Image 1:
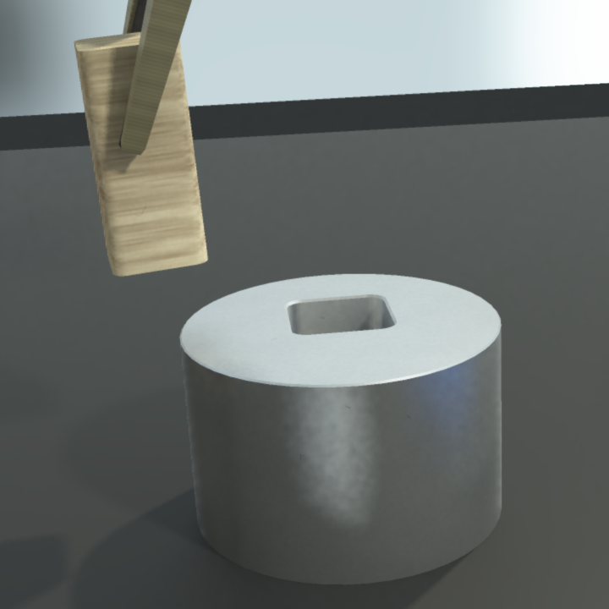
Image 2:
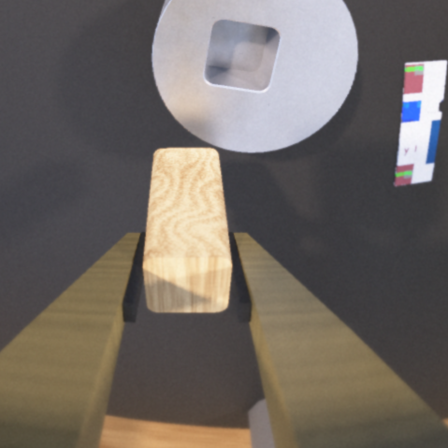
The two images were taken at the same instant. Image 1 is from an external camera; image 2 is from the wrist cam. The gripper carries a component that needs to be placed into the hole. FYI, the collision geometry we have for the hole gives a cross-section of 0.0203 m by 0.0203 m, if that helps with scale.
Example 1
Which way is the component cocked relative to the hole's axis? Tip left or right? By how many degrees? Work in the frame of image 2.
left, 0.2°
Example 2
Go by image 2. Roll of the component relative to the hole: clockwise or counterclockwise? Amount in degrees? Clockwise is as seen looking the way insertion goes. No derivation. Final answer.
counterclockwise, 8.3°
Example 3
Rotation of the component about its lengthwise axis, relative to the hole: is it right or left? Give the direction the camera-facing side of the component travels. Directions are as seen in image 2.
left
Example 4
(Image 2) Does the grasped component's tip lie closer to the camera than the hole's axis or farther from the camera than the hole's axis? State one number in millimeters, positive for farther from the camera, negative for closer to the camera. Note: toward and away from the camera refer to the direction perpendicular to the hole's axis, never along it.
31.2
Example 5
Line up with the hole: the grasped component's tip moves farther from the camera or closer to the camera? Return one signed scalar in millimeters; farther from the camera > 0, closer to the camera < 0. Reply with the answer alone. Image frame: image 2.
-31.2
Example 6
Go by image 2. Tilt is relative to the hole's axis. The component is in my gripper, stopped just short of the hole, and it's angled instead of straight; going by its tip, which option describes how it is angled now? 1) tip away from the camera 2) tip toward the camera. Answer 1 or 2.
2
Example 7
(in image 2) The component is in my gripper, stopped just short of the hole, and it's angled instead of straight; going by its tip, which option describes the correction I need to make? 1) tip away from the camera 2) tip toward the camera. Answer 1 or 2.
1
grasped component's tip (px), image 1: (156, 256)
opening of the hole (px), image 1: (339, 313)
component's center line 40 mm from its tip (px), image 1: (128, 61)
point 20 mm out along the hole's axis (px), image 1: (334, 217)
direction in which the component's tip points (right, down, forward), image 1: [0.09, 0.93, 0.34]
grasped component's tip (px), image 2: (186, 175)
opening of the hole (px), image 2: (242, 56)
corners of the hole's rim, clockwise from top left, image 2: (213, 18), (282, 30), (267, 93), (202, 83)
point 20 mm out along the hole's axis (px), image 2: (251, 79)
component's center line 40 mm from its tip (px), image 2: (187, 273)
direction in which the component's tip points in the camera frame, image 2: [-0.01, -0.57, 0.82]
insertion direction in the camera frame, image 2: [0.00, -0.53, 0.85]
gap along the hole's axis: 11.6 mm
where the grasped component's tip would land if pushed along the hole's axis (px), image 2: (186, 156)
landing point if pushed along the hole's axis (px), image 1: (161, 309)
